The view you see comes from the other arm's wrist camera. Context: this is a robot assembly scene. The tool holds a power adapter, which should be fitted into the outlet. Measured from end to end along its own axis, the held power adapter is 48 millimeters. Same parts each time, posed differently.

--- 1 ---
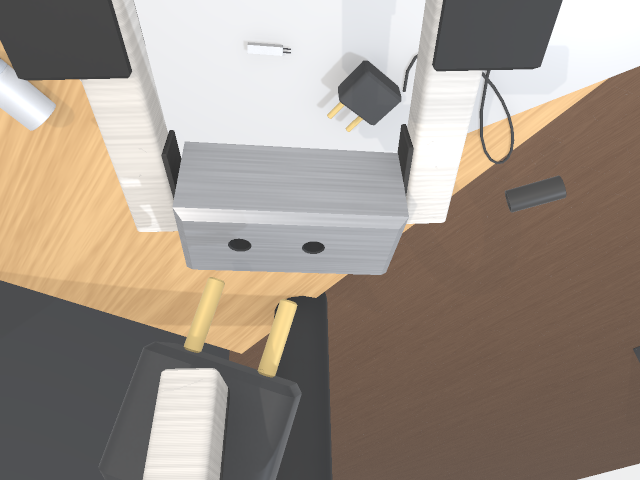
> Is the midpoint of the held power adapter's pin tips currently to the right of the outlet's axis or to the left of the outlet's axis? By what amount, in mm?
left, 5 mm
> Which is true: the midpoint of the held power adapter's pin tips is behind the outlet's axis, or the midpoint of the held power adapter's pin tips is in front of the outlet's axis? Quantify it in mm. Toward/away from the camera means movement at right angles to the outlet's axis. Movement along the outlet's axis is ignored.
behind, 1 mm
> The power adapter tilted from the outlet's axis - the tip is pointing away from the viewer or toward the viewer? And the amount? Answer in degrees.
toward, 24°
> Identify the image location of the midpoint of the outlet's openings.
(276, 246)
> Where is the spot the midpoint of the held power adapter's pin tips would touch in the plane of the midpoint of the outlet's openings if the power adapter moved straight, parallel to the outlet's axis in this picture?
(255, 248)
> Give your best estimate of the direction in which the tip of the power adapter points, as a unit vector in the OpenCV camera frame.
[0.29, -0.93, 0.21]
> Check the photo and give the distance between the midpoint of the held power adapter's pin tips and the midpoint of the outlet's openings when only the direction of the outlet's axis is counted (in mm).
12 mm

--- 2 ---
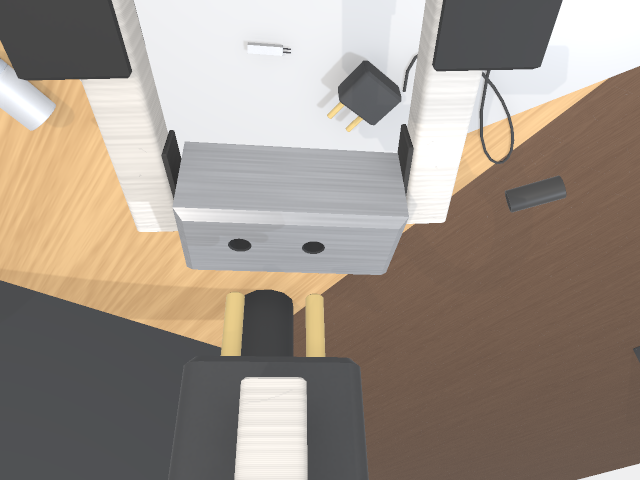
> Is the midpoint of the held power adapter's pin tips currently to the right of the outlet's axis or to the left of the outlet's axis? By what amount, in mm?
0 mm
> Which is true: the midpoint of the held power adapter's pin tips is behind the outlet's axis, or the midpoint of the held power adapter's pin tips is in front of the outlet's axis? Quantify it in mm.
0 mm
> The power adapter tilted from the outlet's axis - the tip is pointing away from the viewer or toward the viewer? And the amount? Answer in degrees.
0°
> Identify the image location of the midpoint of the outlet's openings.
(276, 246)
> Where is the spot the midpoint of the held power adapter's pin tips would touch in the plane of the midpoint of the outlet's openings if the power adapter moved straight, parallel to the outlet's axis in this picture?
(276, 246)
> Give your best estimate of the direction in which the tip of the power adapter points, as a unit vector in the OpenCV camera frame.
[-0.03, -0.82, 0.56]
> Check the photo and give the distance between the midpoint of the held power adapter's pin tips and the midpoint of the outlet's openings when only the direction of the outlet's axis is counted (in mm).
14 mm

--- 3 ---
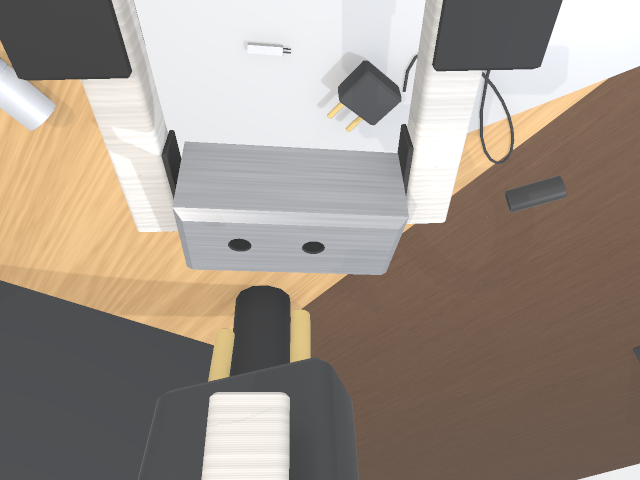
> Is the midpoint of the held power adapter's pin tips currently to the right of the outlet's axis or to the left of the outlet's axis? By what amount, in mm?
left, 3 mm
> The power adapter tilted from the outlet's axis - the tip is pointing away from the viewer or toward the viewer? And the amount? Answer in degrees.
away, 14°
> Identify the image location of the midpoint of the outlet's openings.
(276, 246)
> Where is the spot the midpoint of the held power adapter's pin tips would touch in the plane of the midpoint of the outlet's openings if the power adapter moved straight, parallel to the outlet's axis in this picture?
(265, 246)
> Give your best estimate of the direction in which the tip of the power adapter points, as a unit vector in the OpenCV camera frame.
[-0.03, -0.66, 0.75]
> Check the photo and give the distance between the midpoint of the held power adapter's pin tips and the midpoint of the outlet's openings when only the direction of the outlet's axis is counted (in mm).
22 mm

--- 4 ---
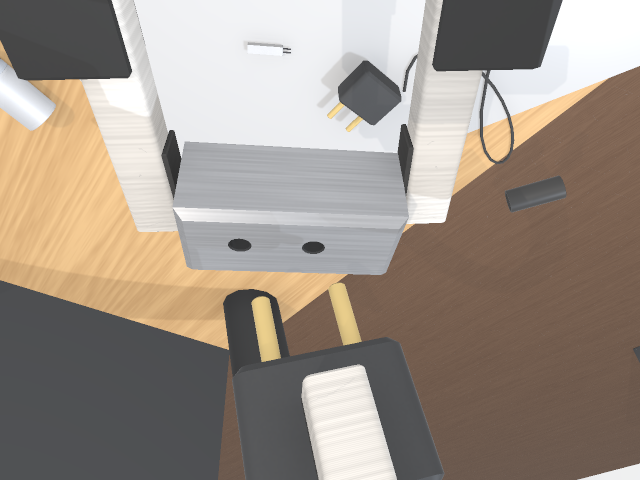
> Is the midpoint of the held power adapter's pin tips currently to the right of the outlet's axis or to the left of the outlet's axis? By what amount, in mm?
right, 6 mm
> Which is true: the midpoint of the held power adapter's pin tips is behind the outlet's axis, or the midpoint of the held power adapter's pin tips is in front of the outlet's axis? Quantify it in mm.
0 mm
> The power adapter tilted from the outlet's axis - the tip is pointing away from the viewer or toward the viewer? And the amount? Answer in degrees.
0°
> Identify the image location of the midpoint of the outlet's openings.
(276, 246)
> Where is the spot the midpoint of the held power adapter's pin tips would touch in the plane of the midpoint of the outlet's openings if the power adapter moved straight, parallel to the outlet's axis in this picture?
(298, 247)
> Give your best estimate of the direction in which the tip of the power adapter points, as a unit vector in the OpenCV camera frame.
[-0.23, -0.82, 0.53]
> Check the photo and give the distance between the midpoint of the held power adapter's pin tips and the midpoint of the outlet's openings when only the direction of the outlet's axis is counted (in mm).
13 mm

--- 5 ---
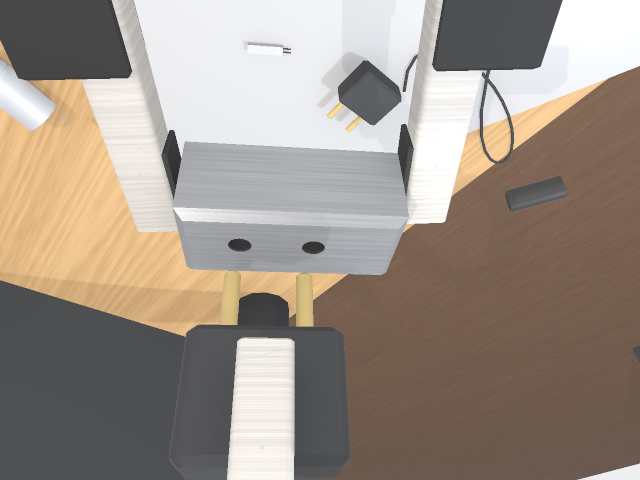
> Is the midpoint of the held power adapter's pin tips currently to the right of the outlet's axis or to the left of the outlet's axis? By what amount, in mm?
left, 2 mm
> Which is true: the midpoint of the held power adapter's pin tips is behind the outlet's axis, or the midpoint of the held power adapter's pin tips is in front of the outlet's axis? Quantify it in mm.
behind, 8 mm
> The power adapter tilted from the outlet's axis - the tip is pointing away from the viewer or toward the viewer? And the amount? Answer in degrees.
0°
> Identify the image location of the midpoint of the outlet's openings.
(276, 246)
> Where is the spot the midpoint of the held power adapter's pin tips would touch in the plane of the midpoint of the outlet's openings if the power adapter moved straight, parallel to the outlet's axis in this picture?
(269, 262)
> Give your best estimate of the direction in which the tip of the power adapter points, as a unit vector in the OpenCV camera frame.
[-0.03, -0.82, 0.56]
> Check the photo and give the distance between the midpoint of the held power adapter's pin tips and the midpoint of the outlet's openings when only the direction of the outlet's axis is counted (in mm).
4 mm
